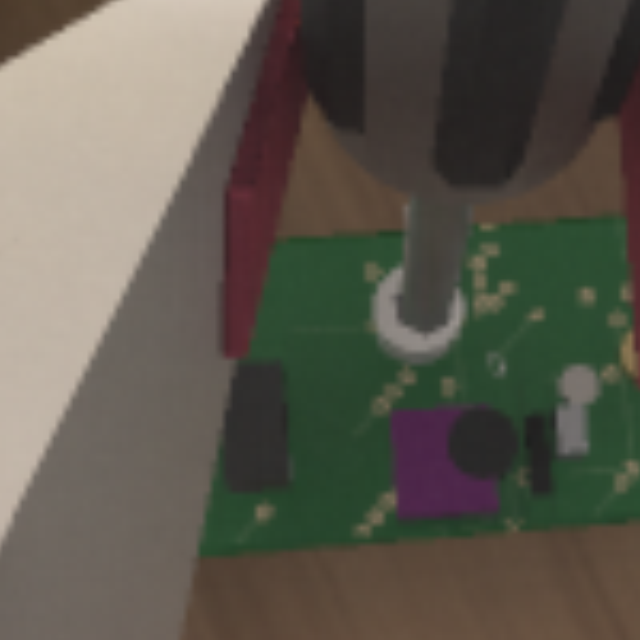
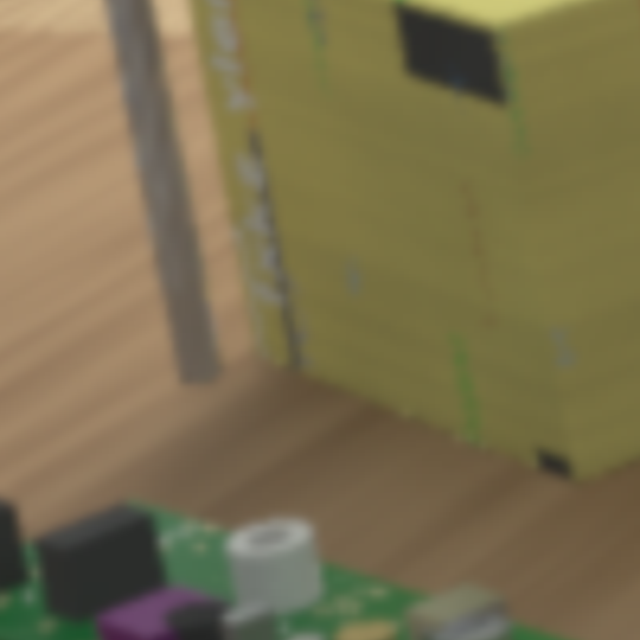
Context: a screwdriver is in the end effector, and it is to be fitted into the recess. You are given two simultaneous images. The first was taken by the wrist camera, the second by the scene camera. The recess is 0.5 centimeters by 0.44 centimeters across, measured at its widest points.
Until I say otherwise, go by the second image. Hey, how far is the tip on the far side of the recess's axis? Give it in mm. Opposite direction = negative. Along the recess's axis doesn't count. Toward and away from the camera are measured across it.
-2.0
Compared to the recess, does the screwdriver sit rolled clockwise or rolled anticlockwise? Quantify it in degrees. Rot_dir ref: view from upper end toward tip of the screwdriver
Unclear from this view: probably between 17 degrees clockwise and 14 degrees anticlockwise. I'd look again from closer, or from another side.
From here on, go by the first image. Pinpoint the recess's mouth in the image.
[418, 307]
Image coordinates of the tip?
[425, 310]
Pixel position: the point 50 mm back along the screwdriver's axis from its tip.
[448, 158]
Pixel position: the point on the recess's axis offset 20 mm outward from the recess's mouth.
[424, 261]
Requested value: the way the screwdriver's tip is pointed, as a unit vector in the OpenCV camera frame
[-0.05, 0.31, 0.95]
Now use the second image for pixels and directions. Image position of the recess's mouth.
[268, 537]
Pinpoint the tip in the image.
[201, 377]
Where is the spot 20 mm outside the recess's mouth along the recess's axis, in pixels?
[233, 351]
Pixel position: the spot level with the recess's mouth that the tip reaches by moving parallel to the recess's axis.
[235, 550]
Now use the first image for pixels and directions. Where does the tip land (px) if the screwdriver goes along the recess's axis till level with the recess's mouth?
[420, 348]
